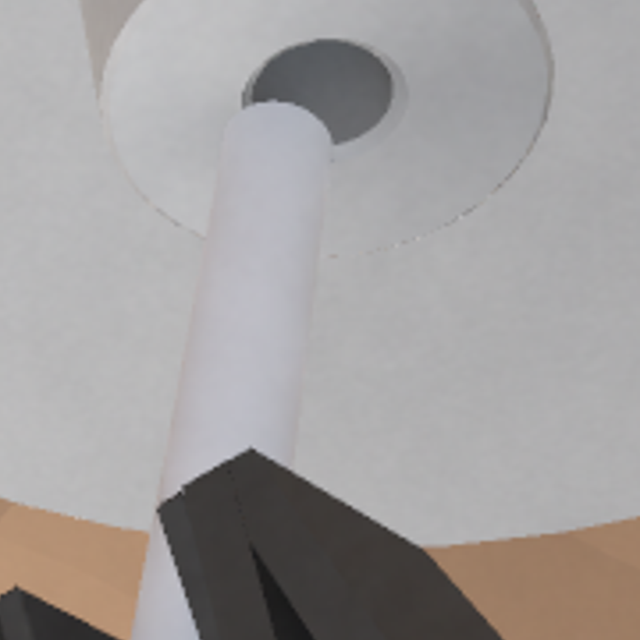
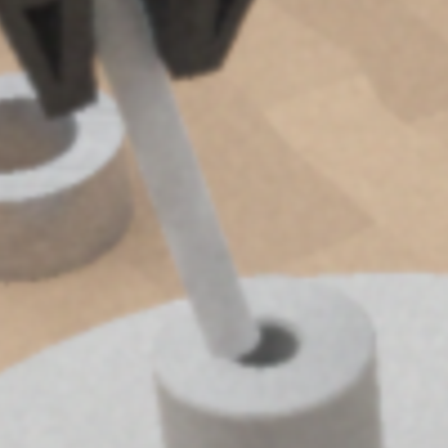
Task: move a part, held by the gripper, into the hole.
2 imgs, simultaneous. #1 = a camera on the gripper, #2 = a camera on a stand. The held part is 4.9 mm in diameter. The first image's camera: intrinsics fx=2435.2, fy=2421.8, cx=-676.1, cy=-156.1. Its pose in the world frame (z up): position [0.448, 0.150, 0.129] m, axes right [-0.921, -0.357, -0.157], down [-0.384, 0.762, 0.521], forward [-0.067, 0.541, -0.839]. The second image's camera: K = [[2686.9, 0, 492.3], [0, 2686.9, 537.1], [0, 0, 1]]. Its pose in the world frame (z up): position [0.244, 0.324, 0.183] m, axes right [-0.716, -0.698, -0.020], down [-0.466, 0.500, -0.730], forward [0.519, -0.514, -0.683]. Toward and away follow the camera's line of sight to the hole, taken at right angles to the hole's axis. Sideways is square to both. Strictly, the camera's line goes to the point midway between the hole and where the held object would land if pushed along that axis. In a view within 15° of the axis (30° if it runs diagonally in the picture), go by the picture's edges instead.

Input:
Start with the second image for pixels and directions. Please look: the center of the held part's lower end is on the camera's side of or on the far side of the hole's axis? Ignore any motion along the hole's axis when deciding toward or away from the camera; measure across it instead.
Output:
Camera's side
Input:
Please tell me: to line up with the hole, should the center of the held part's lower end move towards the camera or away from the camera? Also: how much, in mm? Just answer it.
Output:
Away, 1 mm
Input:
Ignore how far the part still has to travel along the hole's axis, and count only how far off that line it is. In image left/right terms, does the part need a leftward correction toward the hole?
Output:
No
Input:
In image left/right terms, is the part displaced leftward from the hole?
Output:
Yes
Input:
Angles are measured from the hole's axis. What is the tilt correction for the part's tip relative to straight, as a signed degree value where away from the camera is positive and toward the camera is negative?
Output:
+8°
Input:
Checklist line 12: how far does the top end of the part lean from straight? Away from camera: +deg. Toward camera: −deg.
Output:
8°
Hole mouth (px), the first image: (324, 101)
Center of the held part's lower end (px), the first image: (278, 140)
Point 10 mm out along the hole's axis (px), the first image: (366, 239)
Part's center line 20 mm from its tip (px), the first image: (235, 416)
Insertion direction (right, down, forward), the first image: [0.16, -0.52, 0.84]
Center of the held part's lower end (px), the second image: (234, 344)
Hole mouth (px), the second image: (263, 342)
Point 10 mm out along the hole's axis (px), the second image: (254, 252)
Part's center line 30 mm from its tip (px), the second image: (126, 49)
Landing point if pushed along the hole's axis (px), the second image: (235, 351)
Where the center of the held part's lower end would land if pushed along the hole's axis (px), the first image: (275, 131)
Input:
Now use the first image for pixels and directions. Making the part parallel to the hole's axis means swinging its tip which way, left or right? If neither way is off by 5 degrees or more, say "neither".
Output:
Left
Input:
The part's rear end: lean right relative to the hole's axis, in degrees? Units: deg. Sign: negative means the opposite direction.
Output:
-13
